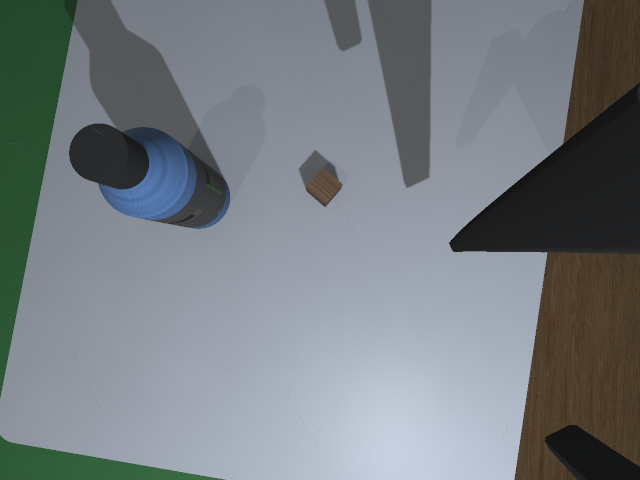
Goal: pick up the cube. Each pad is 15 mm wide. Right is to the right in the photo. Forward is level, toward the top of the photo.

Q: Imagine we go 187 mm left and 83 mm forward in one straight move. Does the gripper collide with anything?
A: No
